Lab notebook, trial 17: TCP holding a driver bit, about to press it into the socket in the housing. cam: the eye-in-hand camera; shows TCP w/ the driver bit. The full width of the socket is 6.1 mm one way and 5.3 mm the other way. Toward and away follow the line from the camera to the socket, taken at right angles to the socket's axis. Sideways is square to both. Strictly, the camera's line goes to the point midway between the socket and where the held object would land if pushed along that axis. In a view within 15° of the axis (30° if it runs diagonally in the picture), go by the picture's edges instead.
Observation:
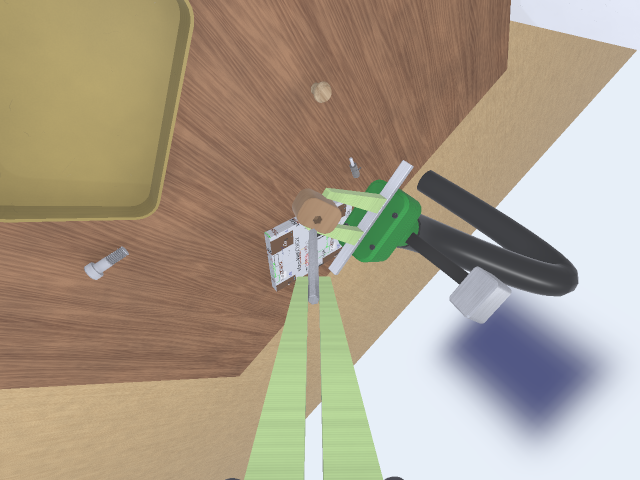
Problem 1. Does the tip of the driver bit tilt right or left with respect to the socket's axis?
Right
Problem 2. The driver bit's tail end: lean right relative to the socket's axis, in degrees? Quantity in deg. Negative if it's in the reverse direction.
-10
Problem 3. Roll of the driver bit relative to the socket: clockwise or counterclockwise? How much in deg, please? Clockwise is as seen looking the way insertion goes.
Hard to tell from this view: probably between 5° clockwise and 28° counterclockwise. I'd look again from closer, or from another side.
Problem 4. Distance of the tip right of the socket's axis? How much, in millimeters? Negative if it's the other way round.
-6
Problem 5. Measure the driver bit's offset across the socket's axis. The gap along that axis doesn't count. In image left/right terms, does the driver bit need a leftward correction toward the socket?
No
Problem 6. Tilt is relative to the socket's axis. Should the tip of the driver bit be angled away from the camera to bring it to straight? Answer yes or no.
no
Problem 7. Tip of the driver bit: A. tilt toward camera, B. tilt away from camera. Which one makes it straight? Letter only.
A
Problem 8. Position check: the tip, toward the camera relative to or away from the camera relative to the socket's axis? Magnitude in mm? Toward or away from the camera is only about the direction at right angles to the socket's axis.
Away, 4 mm
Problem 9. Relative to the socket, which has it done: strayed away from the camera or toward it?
away
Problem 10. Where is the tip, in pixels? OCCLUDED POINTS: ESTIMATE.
(312, 232)
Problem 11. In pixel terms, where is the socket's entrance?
(317, 220)
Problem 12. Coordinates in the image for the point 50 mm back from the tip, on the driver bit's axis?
(313, 273)
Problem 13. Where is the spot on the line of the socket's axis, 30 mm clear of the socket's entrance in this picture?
(332, 244)
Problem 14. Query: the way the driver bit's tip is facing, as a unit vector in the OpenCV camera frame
[-0.02, -0.43, 0.90]
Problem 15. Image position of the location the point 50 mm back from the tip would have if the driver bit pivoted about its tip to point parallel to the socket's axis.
(338, 279)
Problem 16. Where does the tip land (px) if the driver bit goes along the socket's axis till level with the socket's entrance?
(311, 229)
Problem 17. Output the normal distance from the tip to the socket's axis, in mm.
7 mm
